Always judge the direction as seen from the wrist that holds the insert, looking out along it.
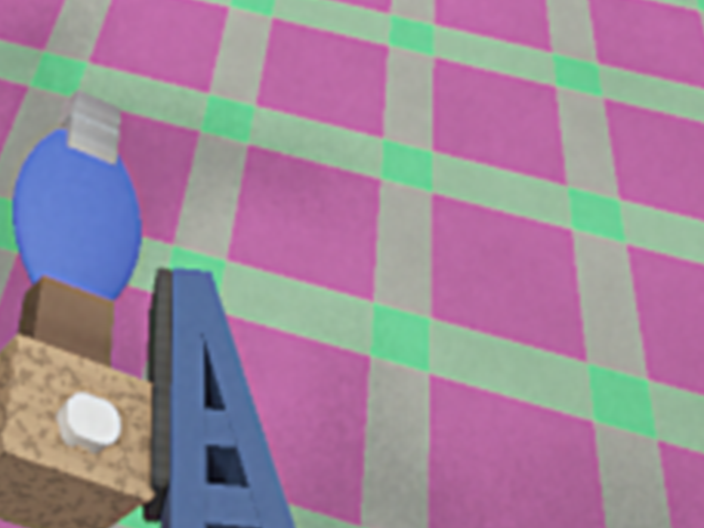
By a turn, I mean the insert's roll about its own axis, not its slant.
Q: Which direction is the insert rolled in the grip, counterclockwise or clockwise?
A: Clockwise
